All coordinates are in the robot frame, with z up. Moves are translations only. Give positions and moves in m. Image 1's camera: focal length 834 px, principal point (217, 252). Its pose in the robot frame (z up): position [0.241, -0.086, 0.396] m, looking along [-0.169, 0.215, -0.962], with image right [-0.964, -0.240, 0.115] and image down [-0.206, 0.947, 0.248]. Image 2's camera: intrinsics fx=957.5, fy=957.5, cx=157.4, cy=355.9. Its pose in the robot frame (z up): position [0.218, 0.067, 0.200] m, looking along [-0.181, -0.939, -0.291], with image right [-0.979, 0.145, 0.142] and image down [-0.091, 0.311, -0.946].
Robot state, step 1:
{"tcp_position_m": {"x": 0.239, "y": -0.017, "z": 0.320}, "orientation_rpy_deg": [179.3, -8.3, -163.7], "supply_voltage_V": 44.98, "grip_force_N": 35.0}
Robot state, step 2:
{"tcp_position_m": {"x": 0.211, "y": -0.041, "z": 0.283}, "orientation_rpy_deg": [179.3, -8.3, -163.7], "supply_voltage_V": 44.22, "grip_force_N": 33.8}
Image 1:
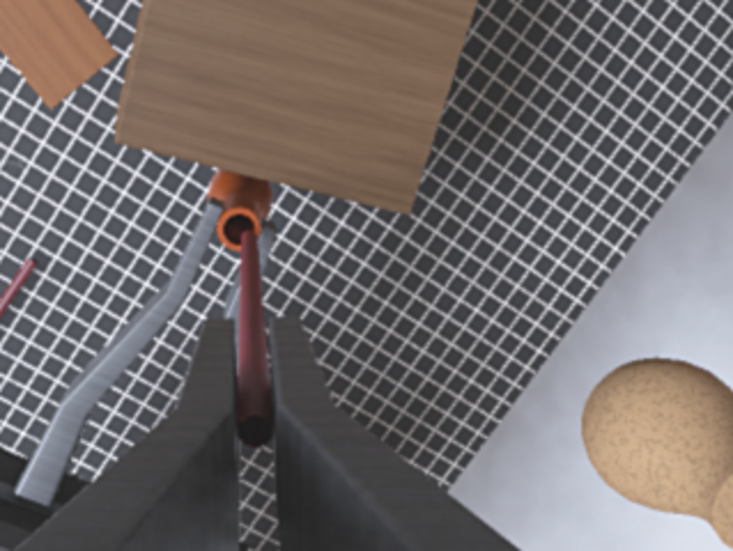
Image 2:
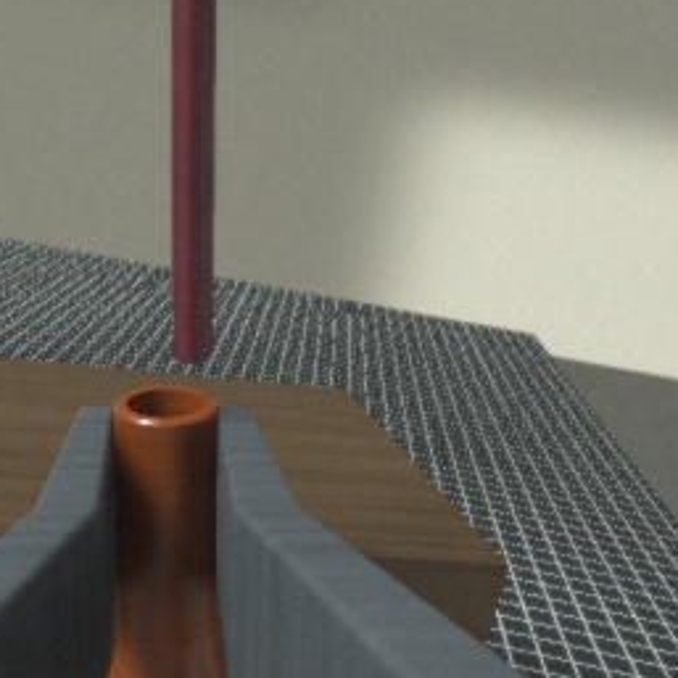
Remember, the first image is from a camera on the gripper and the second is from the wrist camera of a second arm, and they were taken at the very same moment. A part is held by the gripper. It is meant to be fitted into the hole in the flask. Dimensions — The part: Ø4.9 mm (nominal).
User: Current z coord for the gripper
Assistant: 0.283 m

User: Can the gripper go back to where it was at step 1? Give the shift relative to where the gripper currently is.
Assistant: {"x": 0.028, "y": 0.024, "z": 0.037}
